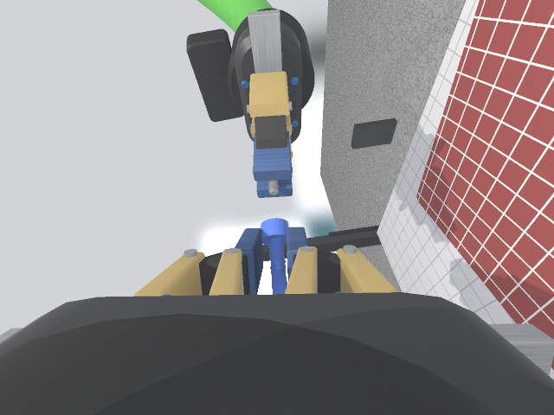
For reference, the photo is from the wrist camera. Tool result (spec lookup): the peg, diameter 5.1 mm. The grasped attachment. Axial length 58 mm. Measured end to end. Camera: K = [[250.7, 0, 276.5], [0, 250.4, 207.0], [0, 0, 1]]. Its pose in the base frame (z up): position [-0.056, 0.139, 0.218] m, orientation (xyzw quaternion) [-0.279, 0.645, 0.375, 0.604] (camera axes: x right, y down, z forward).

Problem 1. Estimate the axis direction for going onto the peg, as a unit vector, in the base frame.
[1.00, 0.00, -0.09]
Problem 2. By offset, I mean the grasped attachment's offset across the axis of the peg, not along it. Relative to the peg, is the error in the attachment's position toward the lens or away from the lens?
Away from the lens
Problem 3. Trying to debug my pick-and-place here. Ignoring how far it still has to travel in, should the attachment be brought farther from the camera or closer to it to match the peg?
Closer
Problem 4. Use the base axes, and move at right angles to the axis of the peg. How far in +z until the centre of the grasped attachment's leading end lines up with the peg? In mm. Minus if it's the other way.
0
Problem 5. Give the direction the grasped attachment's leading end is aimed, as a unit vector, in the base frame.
[1.00, -0.08, -0.04]
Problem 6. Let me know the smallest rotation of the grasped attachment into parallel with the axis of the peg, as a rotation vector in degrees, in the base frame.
[0, 3, 5]
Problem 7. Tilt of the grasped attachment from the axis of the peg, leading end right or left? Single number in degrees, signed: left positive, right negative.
+3.0
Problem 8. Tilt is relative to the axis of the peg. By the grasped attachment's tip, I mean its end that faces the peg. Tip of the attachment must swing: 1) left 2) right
2
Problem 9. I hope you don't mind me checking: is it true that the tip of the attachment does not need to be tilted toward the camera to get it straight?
Yes
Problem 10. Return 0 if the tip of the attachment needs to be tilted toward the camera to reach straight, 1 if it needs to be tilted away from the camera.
1
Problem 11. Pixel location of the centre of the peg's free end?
(273, 193)
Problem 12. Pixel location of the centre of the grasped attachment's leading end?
(274, 224)
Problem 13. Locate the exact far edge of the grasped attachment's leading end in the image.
(274, 230)
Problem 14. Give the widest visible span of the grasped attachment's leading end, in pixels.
28
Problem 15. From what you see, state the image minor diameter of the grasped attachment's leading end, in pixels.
12
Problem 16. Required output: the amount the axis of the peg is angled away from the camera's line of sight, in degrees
52.1
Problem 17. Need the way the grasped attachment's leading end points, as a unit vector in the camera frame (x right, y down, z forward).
[-0.08, -0.86, 0.50]
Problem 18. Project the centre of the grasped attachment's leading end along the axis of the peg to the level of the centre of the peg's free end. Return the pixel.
(273, 196)
